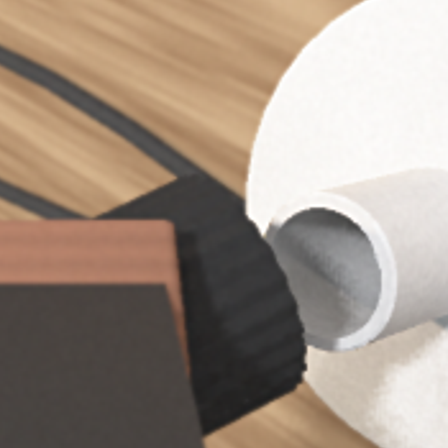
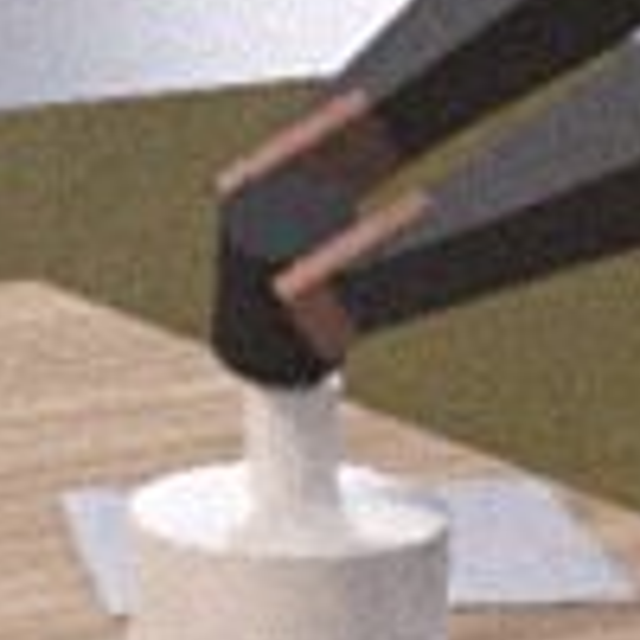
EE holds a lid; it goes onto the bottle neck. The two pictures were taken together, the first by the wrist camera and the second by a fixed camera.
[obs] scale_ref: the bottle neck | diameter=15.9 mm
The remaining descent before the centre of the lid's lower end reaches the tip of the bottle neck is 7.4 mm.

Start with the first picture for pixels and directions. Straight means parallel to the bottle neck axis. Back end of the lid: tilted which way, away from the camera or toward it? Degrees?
Away from the camera, 28°
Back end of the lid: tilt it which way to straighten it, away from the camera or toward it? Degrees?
Toward the camera, 28°
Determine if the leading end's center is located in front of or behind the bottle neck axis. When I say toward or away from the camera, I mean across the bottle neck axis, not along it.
Behind
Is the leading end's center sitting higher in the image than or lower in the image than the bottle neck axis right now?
Higher
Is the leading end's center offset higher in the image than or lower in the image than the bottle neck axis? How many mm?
Higher, 1.5 mm
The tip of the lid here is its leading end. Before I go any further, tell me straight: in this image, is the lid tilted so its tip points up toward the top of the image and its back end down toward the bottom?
Yes
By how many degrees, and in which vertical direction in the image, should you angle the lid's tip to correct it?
9° down
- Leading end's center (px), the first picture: [235, 283]
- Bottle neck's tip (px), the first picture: [323, 273]
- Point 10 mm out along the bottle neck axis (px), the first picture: [260, 292]
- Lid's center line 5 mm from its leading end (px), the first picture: [191, 305]
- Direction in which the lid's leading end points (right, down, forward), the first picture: [0.88, -0.41, 0.23]
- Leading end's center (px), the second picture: [279, 342]
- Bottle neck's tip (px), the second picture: [294, 378]
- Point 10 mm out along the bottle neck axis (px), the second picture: [295, 321]
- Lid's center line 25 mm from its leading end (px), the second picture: [288, 231]
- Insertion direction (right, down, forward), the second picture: [0.00, 0.96, 0.28]
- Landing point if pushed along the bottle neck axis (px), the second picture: [278, 384]
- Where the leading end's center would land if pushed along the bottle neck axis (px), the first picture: [282, 270]
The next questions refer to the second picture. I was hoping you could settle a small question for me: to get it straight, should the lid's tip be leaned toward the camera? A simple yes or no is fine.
Yes
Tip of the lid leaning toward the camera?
No
